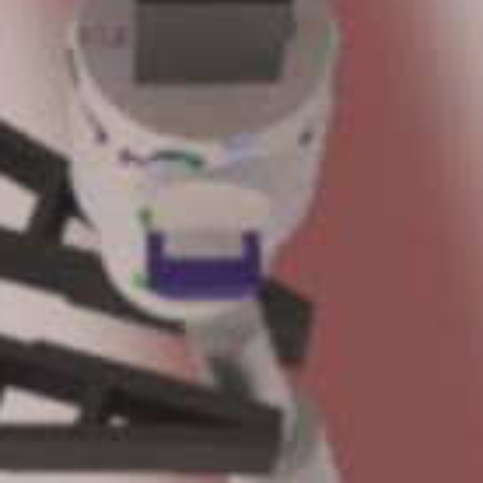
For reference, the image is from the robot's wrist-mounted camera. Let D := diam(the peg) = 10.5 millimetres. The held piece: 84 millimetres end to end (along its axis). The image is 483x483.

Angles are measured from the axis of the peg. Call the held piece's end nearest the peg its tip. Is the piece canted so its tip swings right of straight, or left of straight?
Left
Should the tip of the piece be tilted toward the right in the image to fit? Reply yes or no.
yes
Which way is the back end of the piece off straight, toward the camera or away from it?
Toward the camera, by 4.3°.
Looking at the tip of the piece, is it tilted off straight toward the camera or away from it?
Away
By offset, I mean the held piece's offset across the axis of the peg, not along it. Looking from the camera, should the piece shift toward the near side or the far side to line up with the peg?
Near side
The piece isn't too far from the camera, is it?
Yes, it is.
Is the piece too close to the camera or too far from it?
Too far
